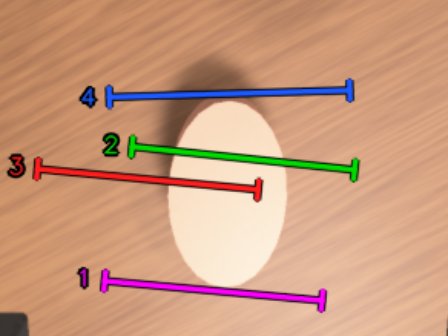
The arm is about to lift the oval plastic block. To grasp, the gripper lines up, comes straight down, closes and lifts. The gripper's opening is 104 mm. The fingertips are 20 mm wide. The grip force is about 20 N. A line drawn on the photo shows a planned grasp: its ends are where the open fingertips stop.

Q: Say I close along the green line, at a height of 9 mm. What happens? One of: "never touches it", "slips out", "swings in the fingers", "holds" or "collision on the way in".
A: holds
